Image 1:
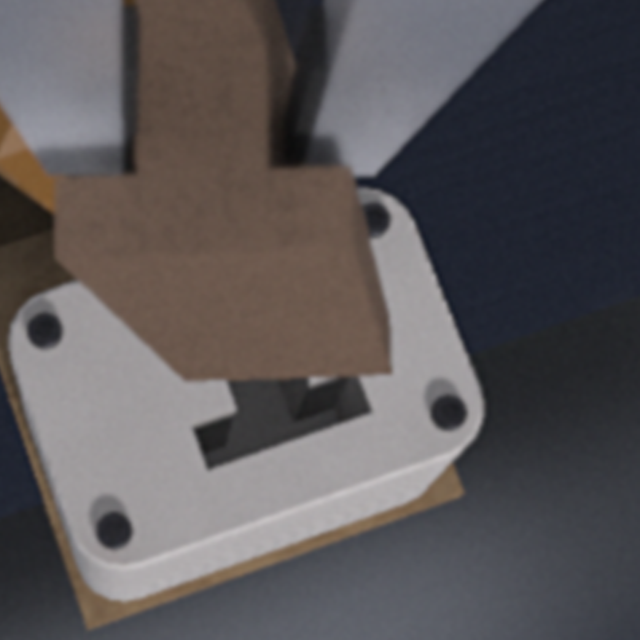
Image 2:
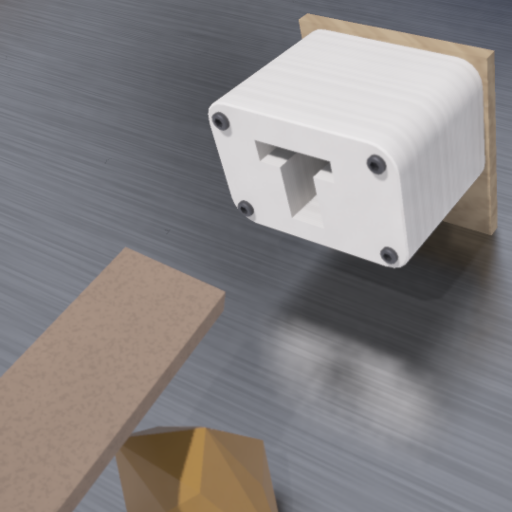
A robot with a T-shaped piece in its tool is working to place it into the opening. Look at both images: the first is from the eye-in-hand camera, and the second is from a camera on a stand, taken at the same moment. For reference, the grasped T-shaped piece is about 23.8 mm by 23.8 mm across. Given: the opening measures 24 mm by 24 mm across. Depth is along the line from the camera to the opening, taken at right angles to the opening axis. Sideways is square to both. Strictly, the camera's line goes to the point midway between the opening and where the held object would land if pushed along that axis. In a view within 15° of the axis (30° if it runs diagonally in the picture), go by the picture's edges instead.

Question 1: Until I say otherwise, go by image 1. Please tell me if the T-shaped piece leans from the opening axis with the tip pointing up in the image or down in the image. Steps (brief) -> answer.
Tip at (285, 276)
50 mm back along its center line: (237, 179)
If it were straight, that would be at (324, 144)
The difference has a component of 33.8 px down in the image
At about 10.3 px/mm, that's 33.8 / 10.3 = 3.3 mm
Its rear end leans asin(3.3 / 50) = 4° that way, so its tip points up in the image
Final answer: up
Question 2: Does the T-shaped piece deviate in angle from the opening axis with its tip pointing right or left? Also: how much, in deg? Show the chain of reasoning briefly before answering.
Tip at (285, 276)
50 mm back along its center line: (237, 179)
If it were straight, that would be at (324, 144)
The difference has a component of 87.0 px left
At about 10.81 px/mm, that's 87.0 / 10.81 = 8.0 mm
Its rear end leans asin(8.0 / 50) = 9° that way, so its tip points right
Final answer: 9 degrees right
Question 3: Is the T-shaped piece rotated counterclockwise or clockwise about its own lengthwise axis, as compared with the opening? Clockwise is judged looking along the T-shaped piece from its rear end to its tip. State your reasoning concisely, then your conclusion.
Across its tip, its midline runs from (183, 280) to (388, 272)
Matched to the opening, that would run from (189, 312) to (382, 239)
So it's rolled about 19° clockwise
Final answer: clockwise
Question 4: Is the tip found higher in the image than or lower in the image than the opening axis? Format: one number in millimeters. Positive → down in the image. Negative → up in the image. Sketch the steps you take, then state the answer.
Tip at (285, 276), opening at (260, 359)
Gap along the axis ≈ 47.4 mm
Pushed straight in, it lands at (260, 360)
Its miss has a component of 0.6 px down in the image
Scale that way ≈ 7.13 px/mm
Offset = 0.6 / 7.13 = 0.1 mm
Final answer: 0.1
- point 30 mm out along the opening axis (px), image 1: (275, 309)
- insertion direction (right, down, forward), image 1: [-0.05, 0.27, 0.96]
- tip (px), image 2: (174, 303)
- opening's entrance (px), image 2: (299, 188)
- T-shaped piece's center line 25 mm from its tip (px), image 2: (105, 386)
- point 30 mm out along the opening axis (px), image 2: (225, 256)
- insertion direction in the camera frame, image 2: [0.47, -0.60, 0.64]
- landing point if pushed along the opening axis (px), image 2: (299, 187)
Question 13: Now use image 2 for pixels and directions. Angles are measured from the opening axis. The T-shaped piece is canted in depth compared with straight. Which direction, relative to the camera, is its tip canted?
Away from the camera
